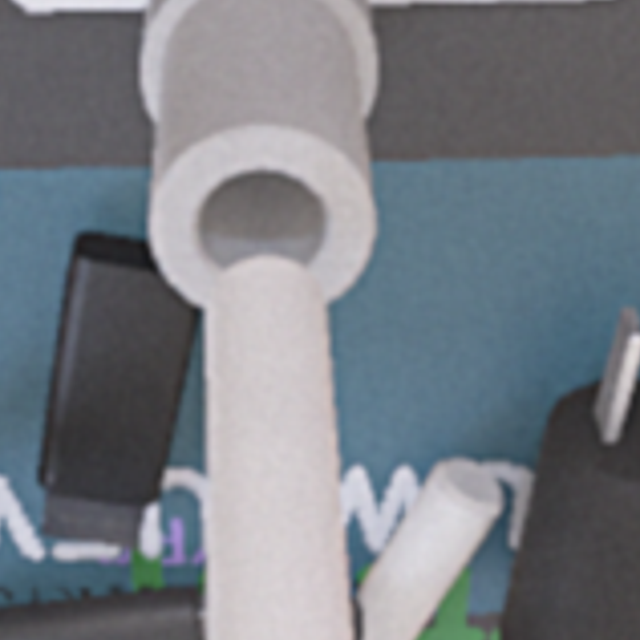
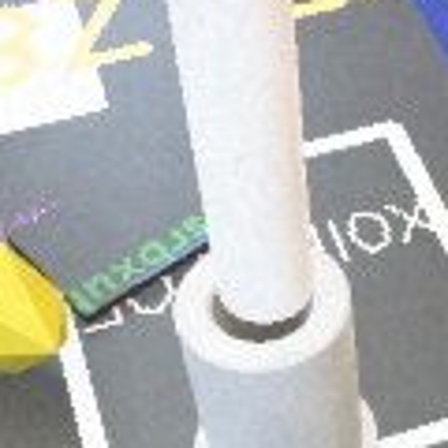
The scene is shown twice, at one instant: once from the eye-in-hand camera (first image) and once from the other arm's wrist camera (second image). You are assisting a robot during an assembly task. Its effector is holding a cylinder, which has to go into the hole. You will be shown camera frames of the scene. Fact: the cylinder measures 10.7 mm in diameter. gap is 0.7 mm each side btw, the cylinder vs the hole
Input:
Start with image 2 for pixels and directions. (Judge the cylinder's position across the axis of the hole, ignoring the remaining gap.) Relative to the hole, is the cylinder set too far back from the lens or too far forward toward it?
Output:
Too far forward toward the lens, 3.6 mm.
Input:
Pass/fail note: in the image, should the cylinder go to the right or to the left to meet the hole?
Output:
To the left
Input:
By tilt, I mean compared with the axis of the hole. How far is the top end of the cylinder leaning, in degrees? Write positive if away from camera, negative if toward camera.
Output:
-3°
